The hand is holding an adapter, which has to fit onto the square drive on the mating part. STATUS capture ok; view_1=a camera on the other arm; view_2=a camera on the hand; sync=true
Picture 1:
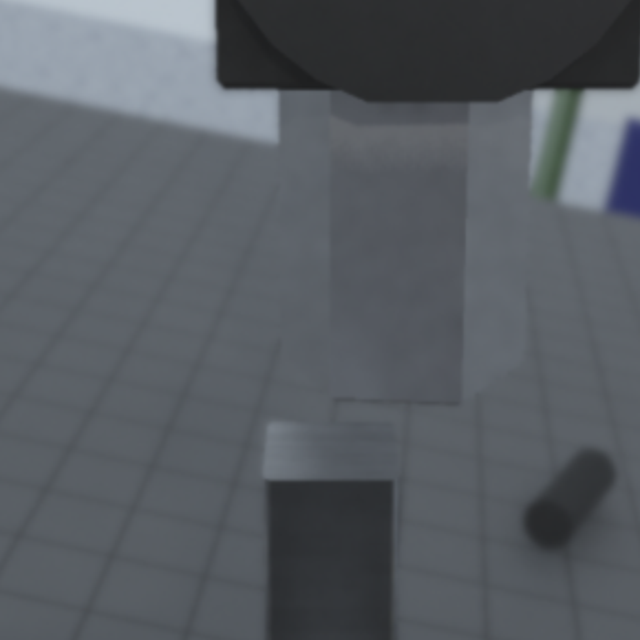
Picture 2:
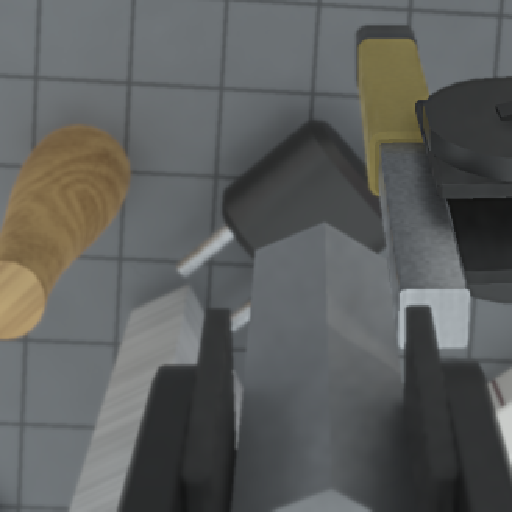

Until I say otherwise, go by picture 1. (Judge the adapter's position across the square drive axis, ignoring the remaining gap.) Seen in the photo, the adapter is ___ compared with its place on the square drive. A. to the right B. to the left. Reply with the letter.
A
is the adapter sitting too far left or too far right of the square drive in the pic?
too far right
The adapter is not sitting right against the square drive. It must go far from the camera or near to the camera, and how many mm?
Near to the camera, by 10.6 mm.
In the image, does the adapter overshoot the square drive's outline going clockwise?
Yes.
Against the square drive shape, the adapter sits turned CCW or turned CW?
CW
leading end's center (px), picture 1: (401, 362)
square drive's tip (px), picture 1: (331, 449)
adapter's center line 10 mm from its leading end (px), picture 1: (403, 187)
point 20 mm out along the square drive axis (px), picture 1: (331, 34)
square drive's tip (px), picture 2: (433, 319)
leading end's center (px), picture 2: (318, 285)
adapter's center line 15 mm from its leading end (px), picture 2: (319, 409)
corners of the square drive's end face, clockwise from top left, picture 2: (399, 289), (470, 288), (467, 347), (398, 348)
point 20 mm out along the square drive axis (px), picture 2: (467, 501)
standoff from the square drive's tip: 0.2 mm
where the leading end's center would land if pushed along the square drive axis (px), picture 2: (318, 284)
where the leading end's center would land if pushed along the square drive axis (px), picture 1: (401, 365)
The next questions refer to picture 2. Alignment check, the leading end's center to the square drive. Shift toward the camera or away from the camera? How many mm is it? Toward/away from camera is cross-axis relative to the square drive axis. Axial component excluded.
away, 4.8 mm
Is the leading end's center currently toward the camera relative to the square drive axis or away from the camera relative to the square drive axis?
toward
